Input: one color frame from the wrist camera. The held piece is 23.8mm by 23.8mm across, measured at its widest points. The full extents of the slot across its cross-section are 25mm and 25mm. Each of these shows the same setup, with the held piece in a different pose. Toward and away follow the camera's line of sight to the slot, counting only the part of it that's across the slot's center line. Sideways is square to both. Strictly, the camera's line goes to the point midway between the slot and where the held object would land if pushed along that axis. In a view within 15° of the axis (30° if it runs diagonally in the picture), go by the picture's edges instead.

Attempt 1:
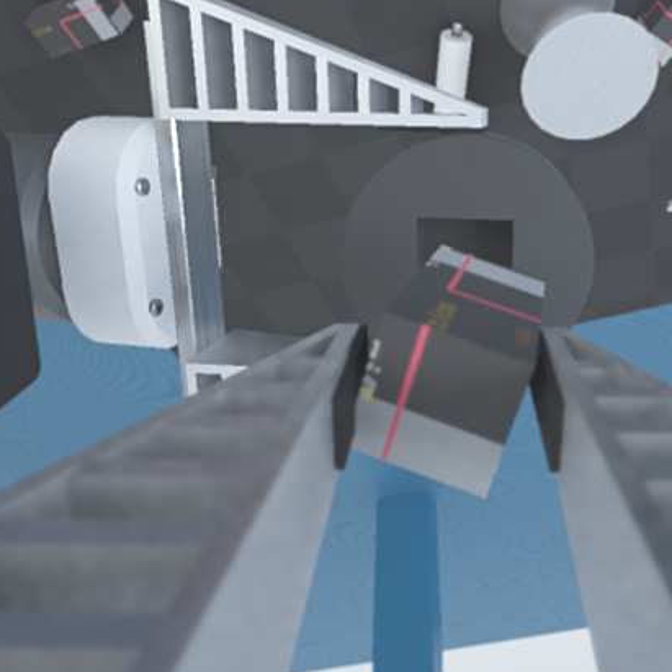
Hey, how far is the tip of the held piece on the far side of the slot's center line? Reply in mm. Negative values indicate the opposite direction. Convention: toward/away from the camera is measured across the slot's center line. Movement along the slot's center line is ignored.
3
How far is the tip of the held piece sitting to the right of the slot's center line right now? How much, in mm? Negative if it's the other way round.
5
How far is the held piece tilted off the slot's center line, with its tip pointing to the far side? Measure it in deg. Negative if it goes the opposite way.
0.6
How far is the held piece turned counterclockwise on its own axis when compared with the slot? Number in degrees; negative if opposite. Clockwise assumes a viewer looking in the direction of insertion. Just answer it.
-16.3

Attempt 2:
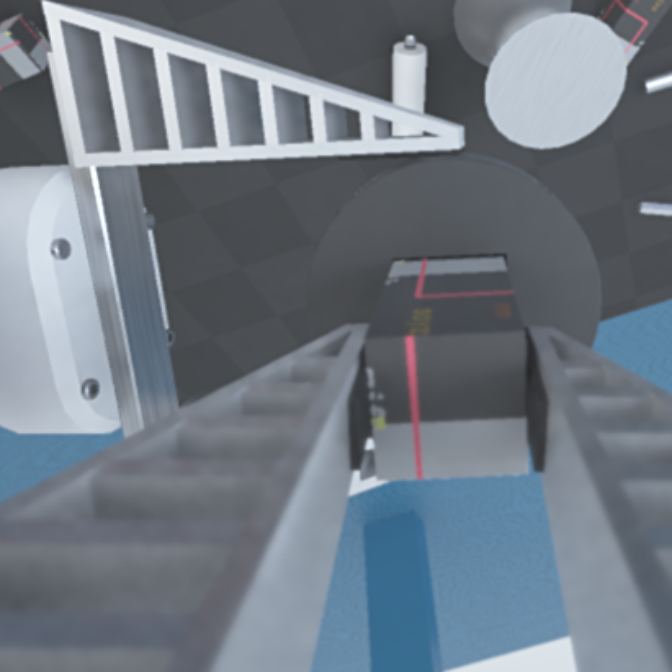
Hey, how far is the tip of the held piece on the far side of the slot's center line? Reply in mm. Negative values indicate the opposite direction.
0
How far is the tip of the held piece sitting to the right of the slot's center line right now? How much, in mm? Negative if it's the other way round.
0
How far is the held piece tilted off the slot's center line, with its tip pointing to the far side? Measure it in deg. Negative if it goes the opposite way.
0.0
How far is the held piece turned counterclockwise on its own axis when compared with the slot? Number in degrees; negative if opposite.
0.0

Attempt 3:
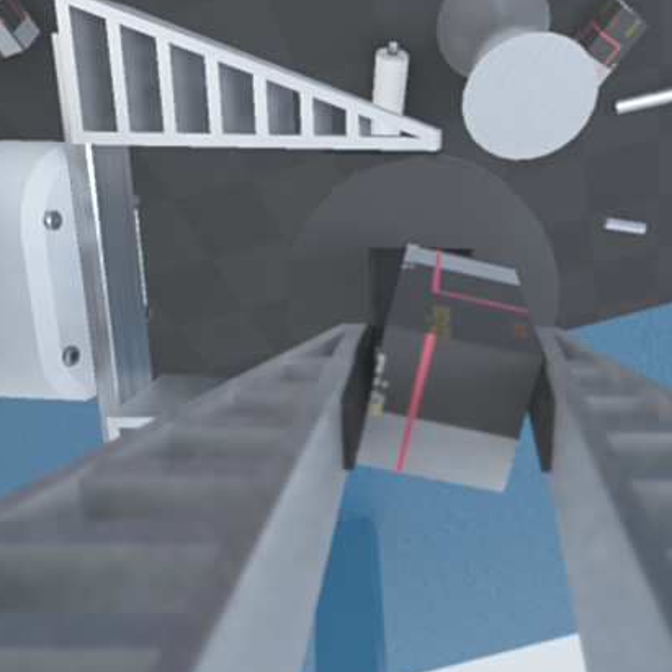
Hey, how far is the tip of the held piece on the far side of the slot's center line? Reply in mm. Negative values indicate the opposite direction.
-2
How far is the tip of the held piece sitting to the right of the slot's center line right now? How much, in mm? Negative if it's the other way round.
7
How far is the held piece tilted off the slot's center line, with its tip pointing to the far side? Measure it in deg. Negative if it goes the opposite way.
-2.7
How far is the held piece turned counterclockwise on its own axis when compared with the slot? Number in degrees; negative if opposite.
-12.2

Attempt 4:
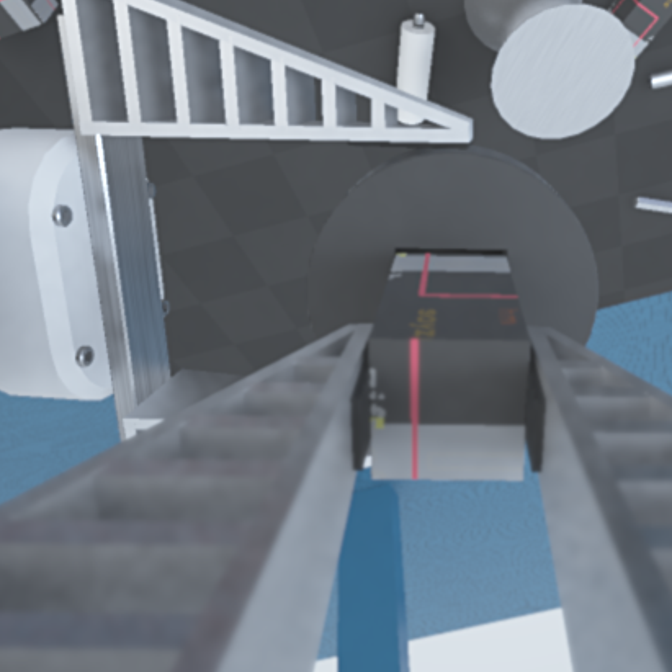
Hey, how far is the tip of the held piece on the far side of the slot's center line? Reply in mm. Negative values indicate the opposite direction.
0
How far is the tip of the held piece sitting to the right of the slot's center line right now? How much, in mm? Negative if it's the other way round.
0
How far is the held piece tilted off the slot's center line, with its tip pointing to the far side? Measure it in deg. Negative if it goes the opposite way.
0.0
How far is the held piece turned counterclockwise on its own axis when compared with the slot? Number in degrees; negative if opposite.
0.0

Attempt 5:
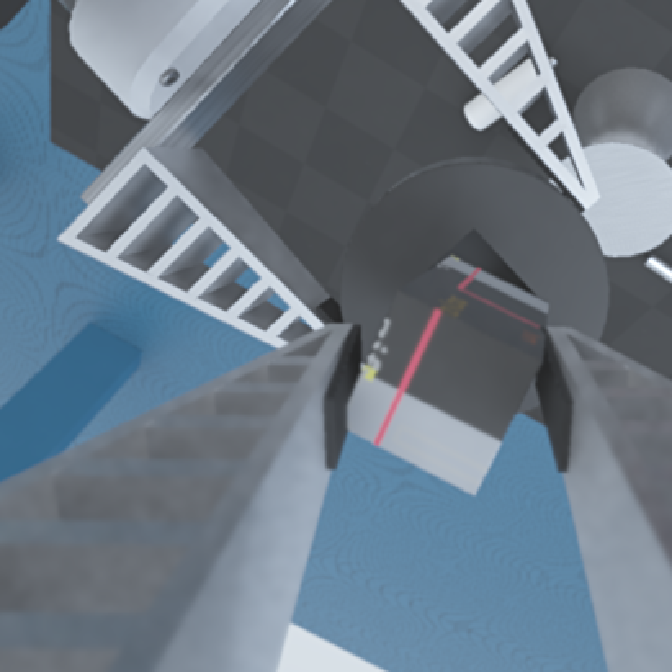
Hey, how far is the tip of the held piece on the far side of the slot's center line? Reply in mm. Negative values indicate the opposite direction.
2
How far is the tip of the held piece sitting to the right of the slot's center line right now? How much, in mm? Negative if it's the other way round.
2
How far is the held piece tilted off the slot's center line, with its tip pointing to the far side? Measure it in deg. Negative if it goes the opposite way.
6.6
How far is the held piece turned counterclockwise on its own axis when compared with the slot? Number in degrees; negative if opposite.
23.0

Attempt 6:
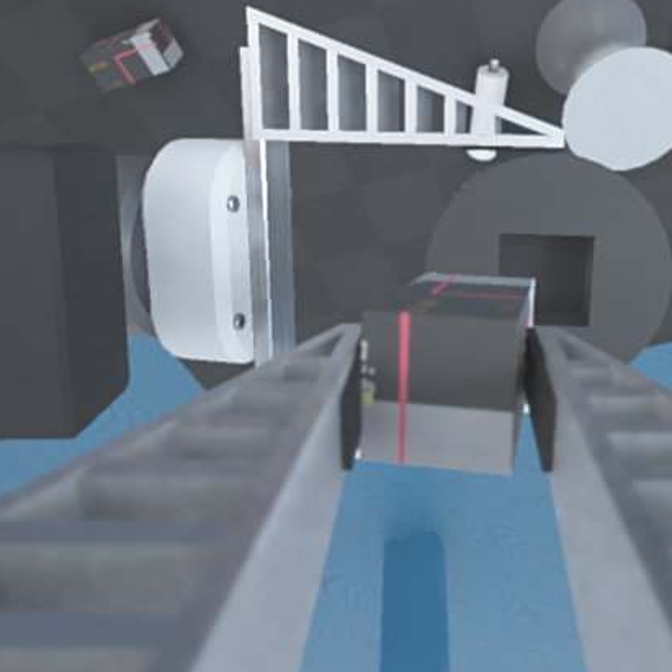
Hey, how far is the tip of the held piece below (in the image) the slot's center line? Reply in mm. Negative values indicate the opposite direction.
4
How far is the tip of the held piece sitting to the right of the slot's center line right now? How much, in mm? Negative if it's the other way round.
-16
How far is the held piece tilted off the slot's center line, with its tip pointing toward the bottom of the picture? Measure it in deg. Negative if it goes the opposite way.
5.3
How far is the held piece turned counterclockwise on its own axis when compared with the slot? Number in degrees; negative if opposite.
0.0

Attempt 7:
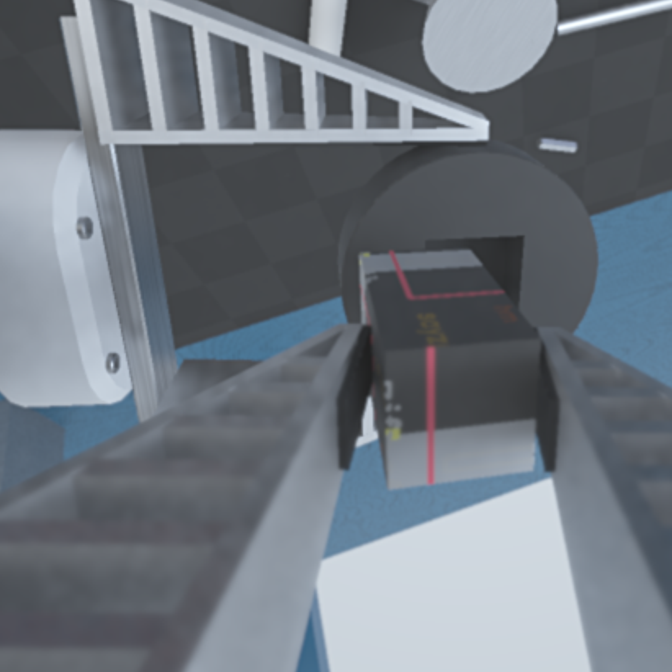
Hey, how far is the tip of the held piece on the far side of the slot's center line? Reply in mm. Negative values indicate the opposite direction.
-10
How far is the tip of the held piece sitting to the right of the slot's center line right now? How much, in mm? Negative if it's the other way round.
-14
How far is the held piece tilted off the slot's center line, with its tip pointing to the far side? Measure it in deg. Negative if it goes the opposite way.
3.7
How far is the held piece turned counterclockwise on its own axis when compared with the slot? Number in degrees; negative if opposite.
0.0
